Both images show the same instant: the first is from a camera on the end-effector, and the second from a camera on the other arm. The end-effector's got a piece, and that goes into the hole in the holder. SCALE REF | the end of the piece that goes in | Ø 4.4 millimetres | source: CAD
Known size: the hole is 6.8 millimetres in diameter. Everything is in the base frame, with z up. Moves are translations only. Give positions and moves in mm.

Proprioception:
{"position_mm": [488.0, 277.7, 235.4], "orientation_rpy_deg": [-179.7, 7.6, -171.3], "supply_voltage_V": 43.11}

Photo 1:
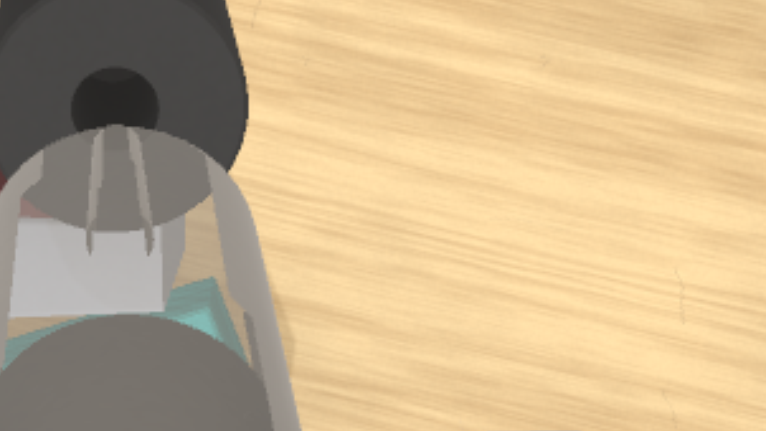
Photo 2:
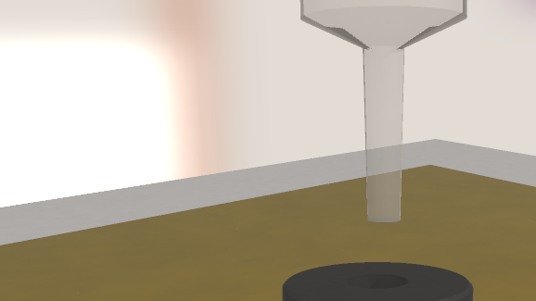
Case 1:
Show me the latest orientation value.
[-179.7, 7.6, -171.3]
